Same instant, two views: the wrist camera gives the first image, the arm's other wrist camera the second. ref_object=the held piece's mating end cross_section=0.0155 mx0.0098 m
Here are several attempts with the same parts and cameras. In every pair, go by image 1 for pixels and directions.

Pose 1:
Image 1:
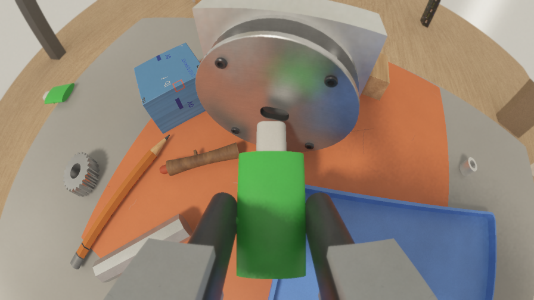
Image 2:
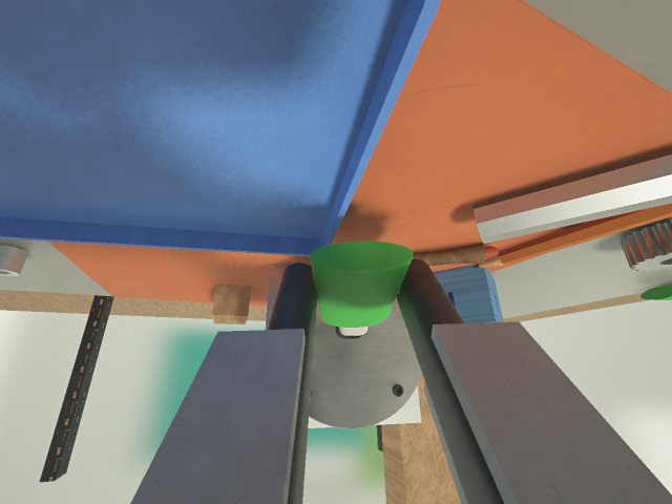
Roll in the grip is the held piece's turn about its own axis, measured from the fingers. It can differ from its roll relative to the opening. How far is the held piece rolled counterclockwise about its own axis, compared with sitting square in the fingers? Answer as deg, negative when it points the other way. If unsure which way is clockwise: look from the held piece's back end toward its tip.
0

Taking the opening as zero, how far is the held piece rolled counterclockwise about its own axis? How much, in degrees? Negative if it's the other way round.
0

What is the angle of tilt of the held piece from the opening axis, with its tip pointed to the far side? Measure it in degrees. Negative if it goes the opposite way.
-7

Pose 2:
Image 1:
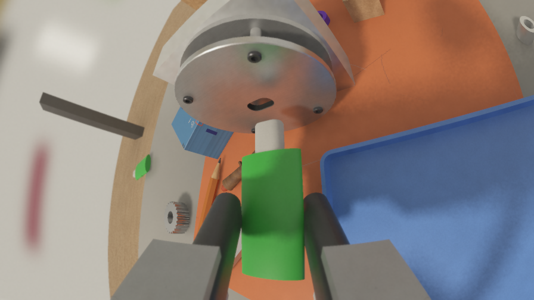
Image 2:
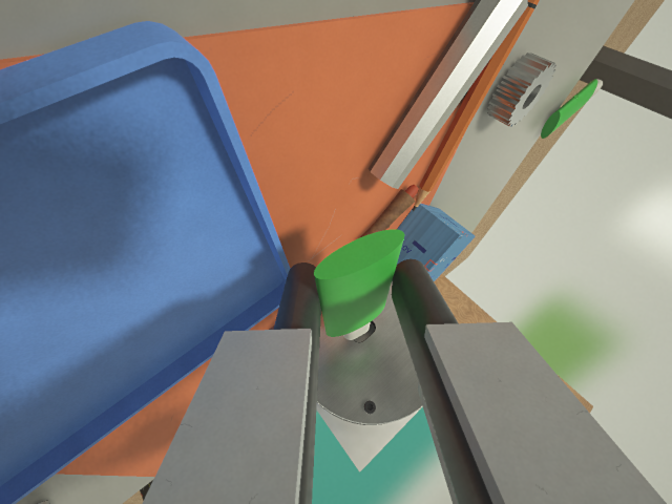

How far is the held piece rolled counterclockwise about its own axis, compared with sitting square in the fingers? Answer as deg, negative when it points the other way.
+27

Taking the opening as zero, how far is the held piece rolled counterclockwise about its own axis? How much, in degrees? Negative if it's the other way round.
-11

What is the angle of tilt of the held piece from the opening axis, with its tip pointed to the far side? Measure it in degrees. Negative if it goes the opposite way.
-1

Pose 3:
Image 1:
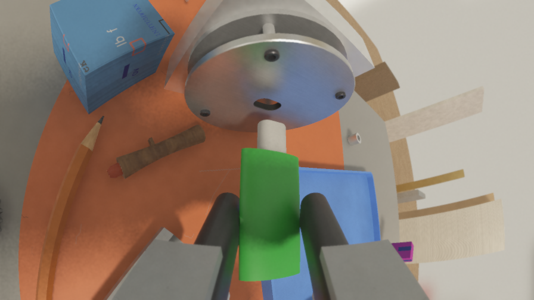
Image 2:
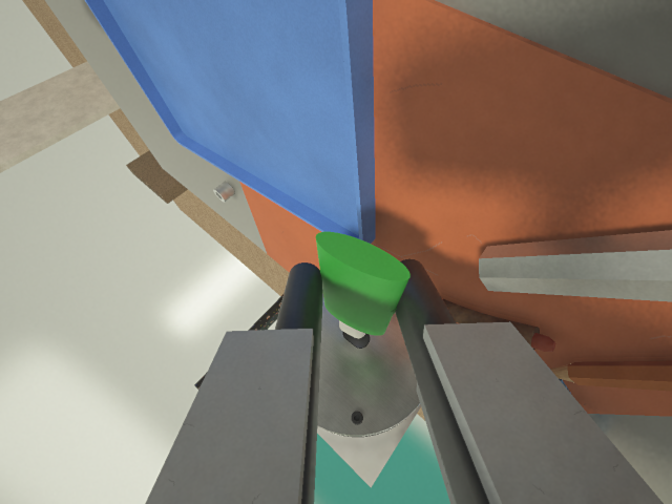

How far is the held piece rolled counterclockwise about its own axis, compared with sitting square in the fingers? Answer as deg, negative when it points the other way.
-30

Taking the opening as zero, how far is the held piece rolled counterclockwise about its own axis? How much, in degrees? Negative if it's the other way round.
+11

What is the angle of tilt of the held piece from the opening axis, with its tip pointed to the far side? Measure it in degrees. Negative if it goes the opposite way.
+3
